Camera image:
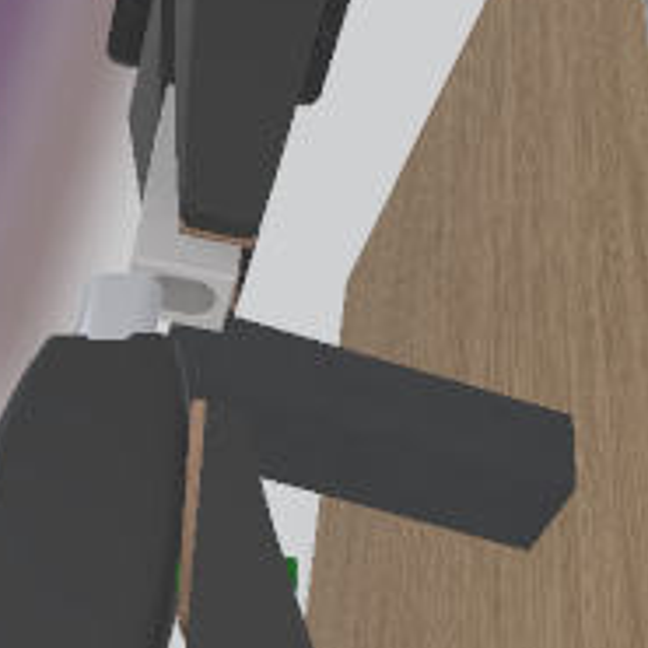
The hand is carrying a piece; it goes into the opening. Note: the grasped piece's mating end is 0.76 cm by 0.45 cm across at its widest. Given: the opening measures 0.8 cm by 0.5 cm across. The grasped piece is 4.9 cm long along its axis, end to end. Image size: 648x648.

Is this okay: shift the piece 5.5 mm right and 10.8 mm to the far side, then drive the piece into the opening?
No. Tilt the piece's rear end 6° to the near side, pivoting on its tip. Twist it 17° clockwise, as seen from its rear end. Then make that move, and push it straight in.
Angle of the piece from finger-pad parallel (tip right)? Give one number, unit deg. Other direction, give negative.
1
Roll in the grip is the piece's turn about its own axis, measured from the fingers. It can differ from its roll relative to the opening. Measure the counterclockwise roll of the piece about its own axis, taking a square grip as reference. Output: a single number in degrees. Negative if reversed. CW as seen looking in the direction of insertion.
0
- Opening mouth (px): [178, 297]
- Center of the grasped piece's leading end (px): [124, 288]
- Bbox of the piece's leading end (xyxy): [86, 271, 163, 304]
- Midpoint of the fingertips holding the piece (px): [93, 423]
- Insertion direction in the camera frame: [-0.01, -0.57, 0.82]
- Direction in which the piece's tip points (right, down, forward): [0.01, -0.64, 0.77]
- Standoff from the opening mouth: 11.9 mm
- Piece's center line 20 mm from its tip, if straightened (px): [93, 443]
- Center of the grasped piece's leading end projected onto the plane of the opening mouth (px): [140, 212]
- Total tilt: 6°
